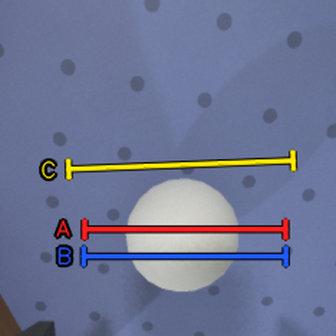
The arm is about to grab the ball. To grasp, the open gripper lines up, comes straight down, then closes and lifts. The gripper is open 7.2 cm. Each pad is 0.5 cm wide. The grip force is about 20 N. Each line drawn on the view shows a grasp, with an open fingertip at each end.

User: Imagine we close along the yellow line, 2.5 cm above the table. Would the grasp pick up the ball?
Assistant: No.
